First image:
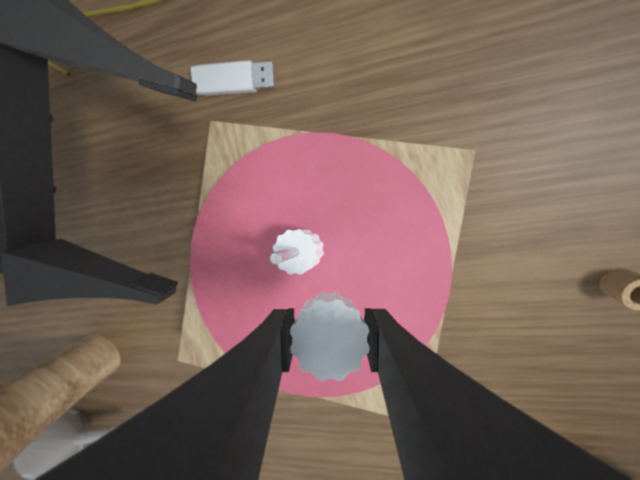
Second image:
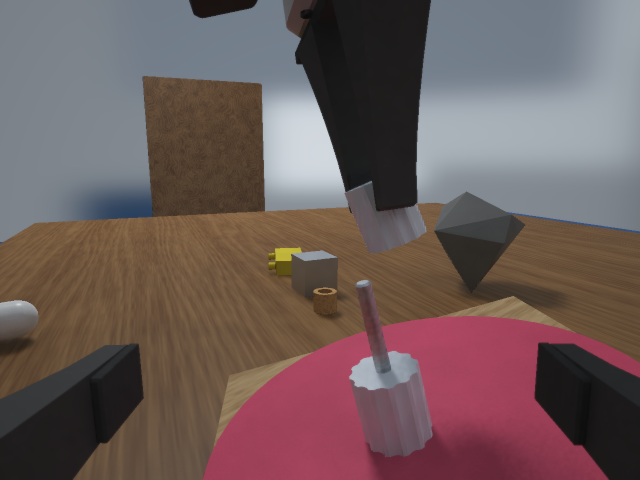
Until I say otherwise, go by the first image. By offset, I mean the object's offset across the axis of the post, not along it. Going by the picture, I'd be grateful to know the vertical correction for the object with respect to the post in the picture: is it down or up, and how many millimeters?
Up, 22.7 mm
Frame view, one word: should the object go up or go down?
up
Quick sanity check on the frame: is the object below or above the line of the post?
Below
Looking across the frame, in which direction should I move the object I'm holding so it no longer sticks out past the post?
To the left.
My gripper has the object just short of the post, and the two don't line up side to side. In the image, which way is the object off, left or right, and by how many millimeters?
Right, 21.5 mm
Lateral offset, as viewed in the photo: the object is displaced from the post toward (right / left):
Right
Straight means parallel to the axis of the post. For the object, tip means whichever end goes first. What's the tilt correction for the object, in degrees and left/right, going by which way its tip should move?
7.2° right
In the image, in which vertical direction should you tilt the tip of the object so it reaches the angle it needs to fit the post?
Up
